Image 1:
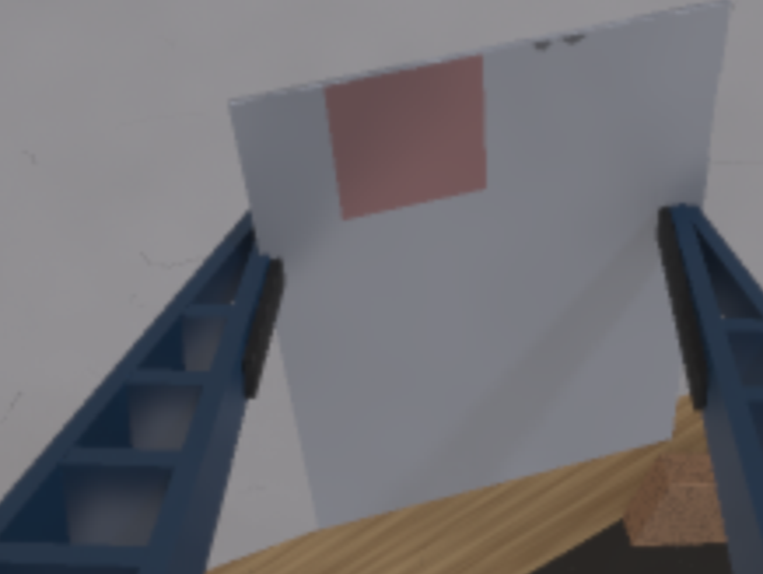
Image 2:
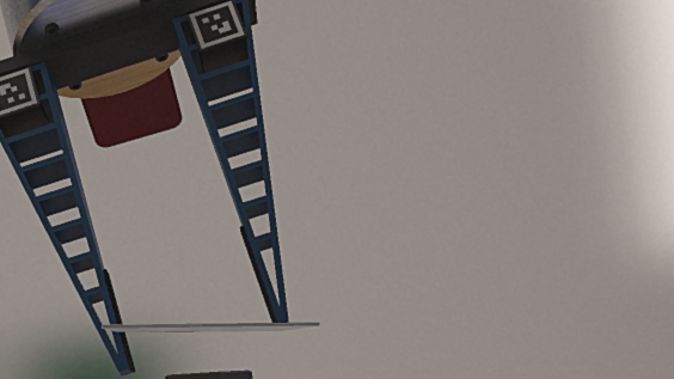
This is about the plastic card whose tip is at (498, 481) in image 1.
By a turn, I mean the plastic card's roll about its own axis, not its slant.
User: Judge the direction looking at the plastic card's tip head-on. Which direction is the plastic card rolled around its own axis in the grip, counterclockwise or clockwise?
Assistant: clockwise
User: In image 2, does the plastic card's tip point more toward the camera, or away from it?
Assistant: toward
